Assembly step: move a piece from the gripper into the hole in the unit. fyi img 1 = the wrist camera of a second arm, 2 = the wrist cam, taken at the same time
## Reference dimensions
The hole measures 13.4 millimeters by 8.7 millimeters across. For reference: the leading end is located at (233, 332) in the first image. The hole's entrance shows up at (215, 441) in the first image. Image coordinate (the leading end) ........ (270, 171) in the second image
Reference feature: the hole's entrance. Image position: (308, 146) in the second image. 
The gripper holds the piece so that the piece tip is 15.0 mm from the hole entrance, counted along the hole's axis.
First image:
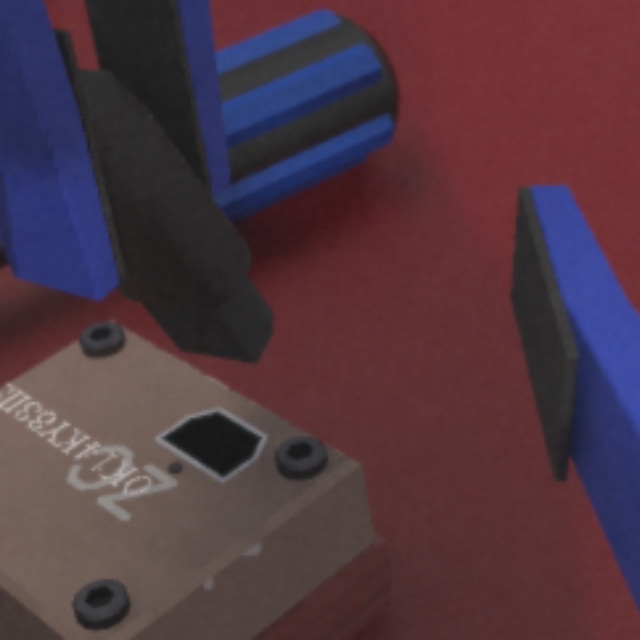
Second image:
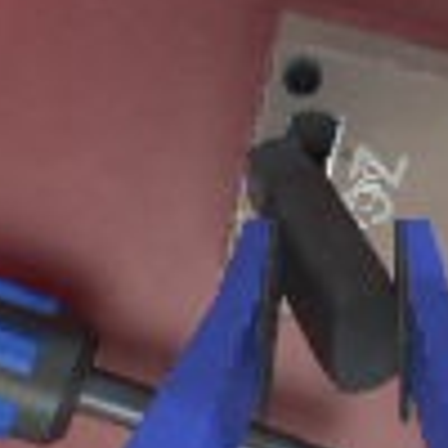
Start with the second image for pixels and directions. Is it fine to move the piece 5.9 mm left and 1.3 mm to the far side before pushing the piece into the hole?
No. That move goes the wrong way. Swing the piece's tail end 21.2 degrees left and 4.3 degrees to the near side, pivoting on its leading end. Turn it 15.0 degrees clockwise, as seen from its tail end. Shift the piece 5.9 mm right and 1.3 mm to the far side. Then push it straight in.
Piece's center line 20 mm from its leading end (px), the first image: (161, 240)
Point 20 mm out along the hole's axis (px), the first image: (188, 322)
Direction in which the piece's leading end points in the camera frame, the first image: [0.43, 0.63, 0.64]
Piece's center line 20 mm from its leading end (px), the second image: (307, 237)
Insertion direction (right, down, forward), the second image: [0.00, -0.47, 0.88]
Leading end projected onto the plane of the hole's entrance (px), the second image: (276, 135)
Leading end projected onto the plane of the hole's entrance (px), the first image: (251, 420)
